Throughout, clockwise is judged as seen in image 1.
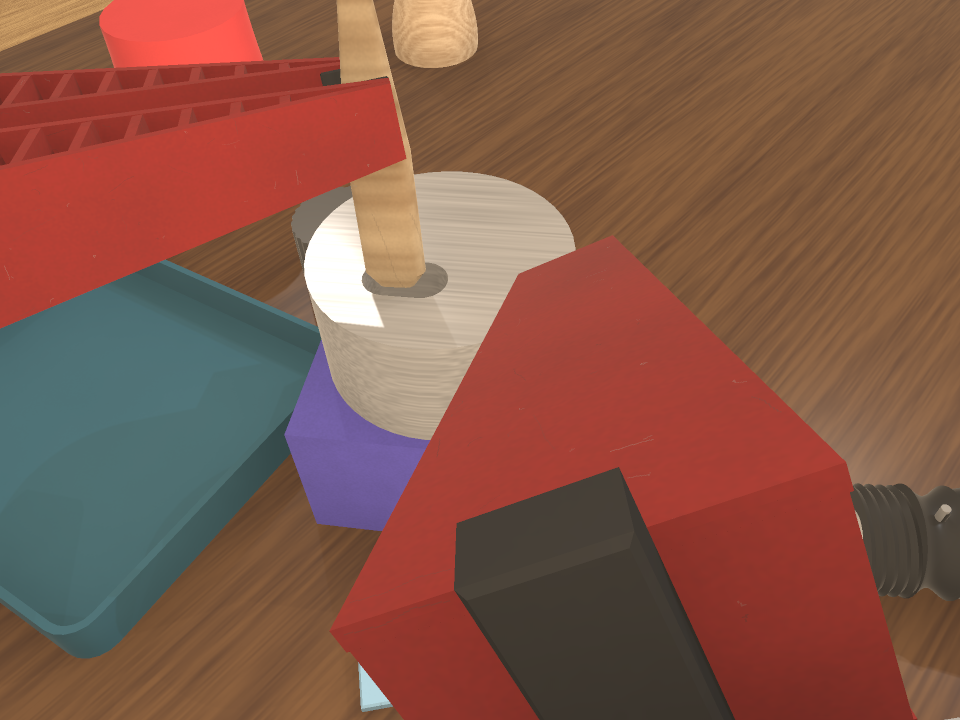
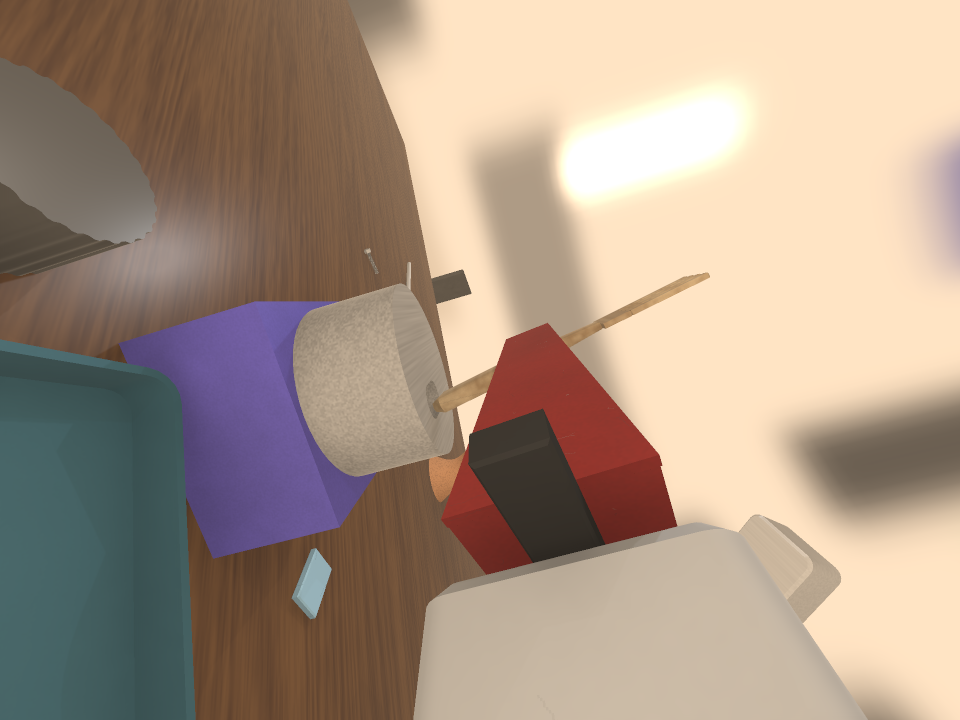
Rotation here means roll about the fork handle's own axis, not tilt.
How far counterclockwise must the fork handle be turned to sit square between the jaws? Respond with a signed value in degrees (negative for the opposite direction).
23
